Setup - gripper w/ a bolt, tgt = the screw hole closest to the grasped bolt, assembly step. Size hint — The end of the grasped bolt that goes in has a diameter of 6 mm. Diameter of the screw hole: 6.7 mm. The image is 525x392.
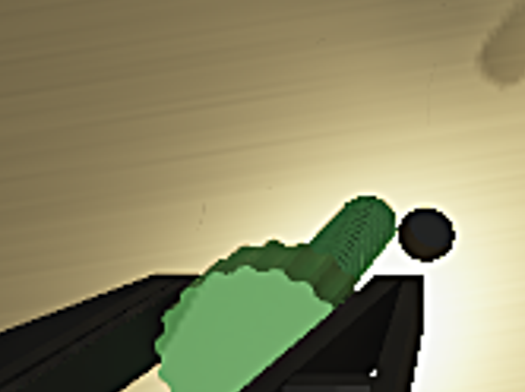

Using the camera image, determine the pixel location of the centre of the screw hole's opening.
(426, 234)
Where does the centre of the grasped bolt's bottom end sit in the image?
(368, 222)
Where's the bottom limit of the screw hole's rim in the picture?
(427, 262)
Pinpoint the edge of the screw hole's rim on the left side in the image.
(397, 235)
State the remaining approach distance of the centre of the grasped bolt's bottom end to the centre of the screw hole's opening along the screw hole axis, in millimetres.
18.0 mm
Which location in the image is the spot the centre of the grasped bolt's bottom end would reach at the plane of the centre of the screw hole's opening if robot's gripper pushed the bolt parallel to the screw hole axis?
(432, 156)
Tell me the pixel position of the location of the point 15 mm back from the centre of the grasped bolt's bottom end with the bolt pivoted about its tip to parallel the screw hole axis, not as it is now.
(296, 297)
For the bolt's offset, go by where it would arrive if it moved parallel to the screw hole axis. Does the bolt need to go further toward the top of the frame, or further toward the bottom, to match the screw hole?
Further toward the bottom
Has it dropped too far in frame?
No
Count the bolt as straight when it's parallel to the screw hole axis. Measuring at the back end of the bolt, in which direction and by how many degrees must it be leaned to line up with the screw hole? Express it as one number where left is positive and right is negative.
+2°
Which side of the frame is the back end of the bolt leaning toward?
Right
